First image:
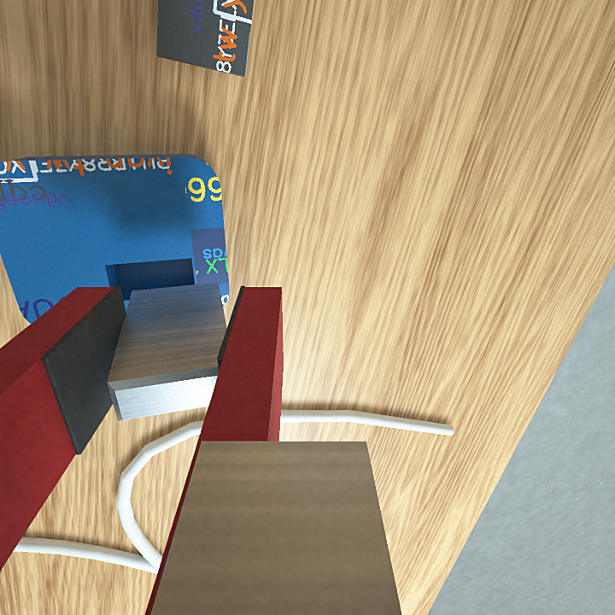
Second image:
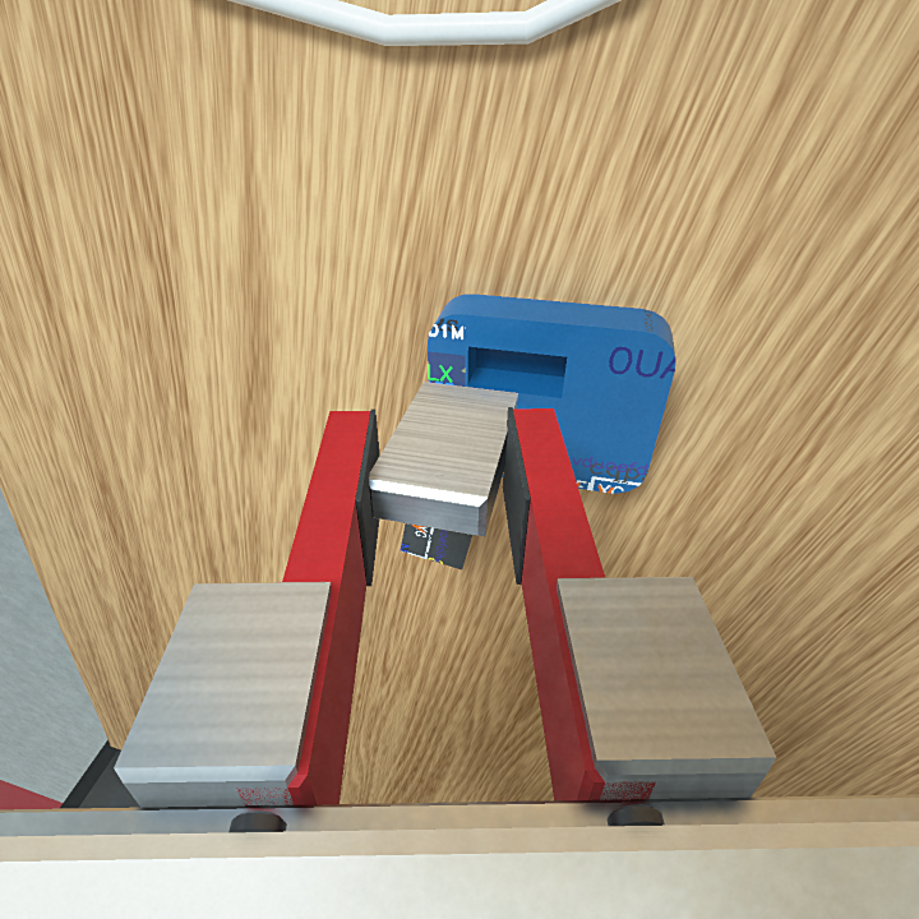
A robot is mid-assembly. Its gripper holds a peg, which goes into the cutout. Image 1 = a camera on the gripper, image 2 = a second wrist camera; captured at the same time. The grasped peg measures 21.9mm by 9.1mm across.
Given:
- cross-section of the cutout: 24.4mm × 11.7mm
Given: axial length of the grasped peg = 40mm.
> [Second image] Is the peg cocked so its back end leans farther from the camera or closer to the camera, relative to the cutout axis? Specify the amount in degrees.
2 deg closer

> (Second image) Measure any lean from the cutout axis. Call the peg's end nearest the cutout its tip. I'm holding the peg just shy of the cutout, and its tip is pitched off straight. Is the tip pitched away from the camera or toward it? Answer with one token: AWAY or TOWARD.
AWAY

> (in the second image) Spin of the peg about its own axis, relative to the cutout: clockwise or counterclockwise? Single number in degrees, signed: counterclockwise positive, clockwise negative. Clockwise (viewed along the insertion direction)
0

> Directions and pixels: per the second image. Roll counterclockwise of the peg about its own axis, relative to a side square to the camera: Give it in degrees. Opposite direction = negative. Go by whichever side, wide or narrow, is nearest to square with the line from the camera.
+18

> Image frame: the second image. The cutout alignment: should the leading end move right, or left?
right

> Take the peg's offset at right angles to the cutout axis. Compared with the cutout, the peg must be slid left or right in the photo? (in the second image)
Right

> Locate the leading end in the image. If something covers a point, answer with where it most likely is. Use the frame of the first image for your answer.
(178, 299)

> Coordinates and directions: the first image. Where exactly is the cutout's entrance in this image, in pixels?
(152, 279)

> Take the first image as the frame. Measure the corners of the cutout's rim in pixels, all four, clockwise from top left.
(104, 265), (191, 258), (196, 293), (113, 301)

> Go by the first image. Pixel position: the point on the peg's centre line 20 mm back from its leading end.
(177, 339)

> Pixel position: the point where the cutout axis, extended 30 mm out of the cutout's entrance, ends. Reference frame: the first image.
(142, 325)

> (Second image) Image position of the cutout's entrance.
(515, 372)

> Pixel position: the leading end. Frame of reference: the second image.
(470, 402)

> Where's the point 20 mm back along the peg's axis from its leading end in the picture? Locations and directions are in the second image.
(450, 450)

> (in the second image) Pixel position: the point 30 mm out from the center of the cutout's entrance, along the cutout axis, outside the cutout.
(494, 441)

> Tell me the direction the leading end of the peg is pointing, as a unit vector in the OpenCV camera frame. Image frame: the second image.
[0.24, -0.56, 0.79]

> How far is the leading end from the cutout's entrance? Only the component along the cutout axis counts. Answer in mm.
16.6 mm

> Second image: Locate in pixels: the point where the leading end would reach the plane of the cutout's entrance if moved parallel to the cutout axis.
(484, 368)

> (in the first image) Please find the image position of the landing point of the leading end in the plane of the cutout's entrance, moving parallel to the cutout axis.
(179, 278)

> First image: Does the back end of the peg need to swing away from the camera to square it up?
No

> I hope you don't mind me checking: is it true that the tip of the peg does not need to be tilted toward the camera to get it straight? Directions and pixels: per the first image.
Yes

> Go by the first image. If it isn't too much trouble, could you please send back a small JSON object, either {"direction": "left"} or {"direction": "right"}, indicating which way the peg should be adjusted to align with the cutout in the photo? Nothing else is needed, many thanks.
{"direction": "left"}

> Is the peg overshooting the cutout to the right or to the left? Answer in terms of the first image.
right
